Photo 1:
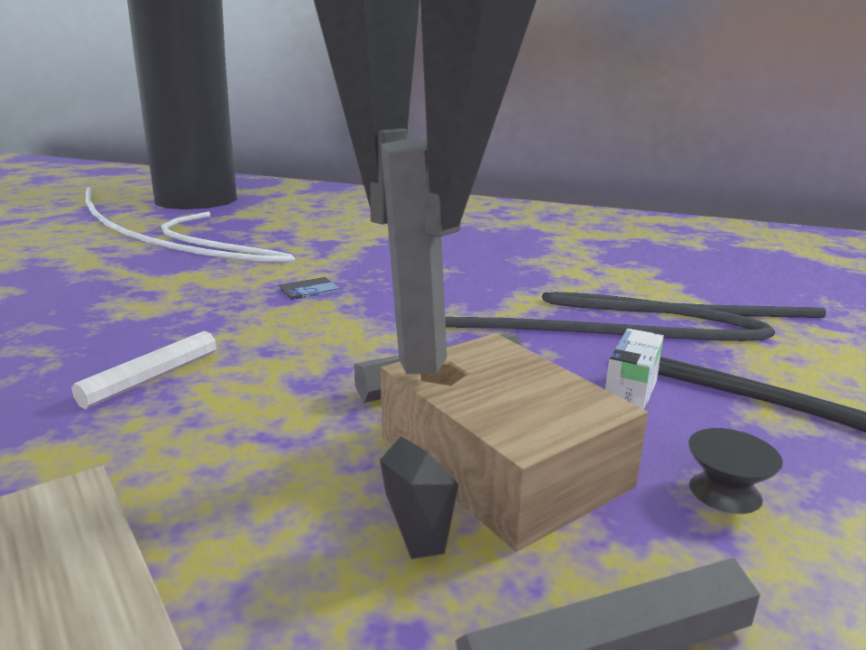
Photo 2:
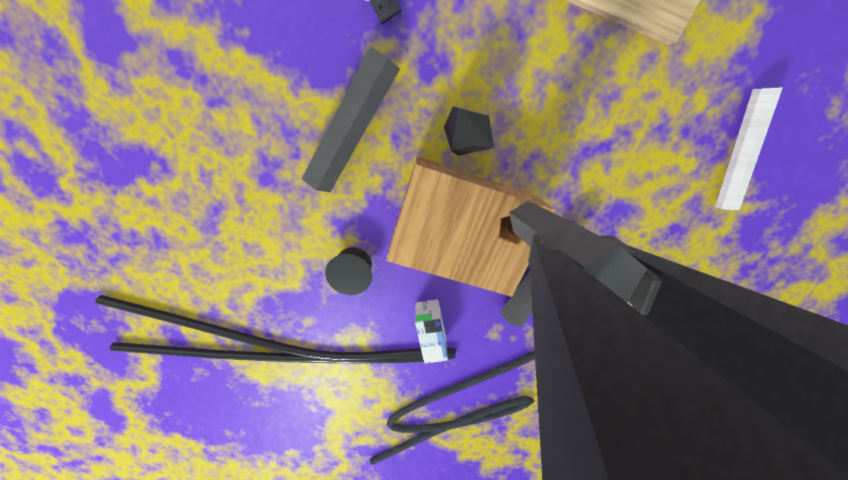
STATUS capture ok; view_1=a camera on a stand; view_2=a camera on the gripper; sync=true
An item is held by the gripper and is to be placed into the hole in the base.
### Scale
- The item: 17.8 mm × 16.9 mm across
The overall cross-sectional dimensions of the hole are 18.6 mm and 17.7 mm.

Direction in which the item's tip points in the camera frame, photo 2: [0.00, -0.28, 0.96]
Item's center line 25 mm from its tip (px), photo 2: (542, 229)

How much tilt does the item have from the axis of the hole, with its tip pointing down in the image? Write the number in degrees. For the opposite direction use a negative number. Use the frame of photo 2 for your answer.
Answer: 6

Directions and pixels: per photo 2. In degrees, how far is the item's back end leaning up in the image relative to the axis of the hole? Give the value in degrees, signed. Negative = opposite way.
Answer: 6
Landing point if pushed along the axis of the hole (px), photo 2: (521, 214)
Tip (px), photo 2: (525, 218)

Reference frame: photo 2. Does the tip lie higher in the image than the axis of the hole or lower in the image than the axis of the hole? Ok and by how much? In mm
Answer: Higher, 8 mm

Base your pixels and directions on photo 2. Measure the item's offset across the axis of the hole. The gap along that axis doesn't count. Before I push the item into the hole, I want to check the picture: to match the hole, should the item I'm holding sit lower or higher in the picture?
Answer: lower
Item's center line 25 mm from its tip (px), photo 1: (418, 301)
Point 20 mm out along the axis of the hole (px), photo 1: (442, 324)
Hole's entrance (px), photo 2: (514, 228)
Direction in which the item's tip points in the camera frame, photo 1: [0.05, 0.88, 0.48]
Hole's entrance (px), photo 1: (441, 373)
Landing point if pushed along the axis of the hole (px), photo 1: (422, 378)
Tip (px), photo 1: (422, 362)

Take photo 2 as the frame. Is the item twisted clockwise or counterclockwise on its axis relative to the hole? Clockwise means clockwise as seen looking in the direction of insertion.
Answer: Counterclockwise

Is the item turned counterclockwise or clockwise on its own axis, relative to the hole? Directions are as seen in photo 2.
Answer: Counterclockwise

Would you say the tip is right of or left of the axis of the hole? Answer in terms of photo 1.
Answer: Left

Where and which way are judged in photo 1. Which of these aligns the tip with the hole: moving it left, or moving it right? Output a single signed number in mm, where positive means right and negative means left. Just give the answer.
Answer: 7
